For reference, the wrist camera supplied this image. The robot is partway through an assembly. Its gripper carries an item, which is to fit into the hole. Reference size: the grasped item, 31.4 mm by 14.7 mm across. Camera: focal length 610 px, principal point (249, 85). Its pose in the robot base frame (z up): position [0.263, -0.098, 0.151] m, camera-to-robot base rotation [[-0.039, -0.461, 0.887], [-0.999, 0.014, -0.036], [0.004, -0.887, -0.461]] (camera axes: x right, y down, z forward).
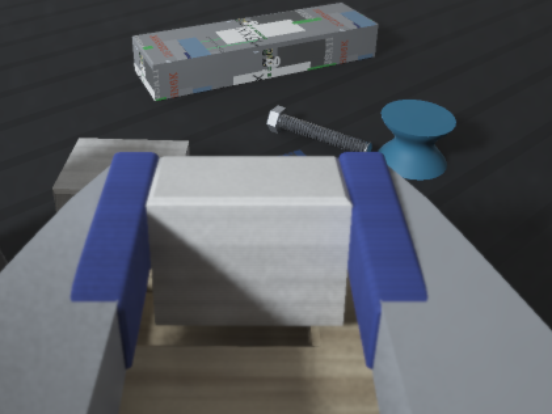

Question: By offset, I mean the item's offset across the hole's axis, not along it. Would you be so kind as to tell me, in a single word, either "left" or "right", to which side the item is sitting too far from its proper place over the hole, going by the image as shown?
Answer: right
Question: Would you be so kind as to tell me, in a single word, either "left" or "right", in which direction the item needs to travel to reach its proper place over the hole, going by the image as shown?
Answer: left
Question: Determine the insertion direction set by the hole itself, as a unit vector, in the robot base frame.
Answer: [0.00, 0.00, -1.00]
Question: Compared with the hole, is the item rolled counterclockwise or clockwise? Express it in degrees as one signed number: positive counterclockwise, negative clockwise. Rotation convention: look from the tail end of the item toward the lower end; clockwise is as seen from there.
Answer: 0.0
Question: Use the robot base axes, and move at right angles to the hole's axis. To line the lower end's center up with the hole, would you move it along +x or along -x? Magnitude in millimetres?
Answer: -x, 0.1 mm
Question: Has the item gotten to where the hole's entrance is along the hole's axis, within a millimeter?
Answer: Yes
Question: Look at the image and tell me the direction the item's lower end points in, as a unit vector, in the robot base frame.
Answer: [-0.09, 0.00, -1.00]
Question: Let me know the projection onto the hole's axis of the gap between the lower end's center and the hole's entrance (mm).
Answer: 0.8 mm
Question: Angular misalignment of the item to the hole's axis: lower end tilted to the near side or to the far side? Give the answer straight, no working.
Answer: Near side
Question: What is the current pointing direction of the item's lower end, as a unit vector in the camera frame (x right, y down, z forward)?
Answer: [0.00, 0.93, 0.38]
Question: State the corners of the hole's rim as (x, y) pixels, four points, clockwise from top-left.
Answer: (134, 270), (305, 271), (312, 340), (118, 340)
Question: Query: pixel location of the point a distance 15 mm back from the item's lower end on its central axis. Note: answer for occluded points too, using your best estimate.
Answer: (249, 228)
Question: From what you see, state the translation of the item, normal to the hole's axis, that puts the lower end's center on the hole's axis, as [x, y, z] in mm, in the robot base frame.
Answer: [-0.1, 5.6, 0.0]
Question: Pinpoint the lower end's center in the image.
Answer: (249, 298)
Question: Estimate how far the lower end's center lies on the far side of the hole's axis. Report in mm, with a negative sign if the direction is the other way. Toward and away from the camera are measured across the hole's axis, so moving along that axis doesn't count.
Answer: +0.2
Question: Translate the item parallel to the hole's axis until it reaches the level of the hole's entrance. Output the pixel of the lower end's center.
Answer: (249, 302)
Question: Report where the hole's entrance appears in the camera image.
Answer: (217, 303)
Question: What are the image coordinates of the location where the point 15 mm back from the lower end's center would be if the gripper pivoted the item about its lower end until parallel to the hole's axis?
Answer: (249, 234)
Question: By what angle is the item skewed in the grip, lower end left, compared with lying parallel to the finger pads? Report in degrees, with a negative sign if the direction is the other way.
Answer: 0.0
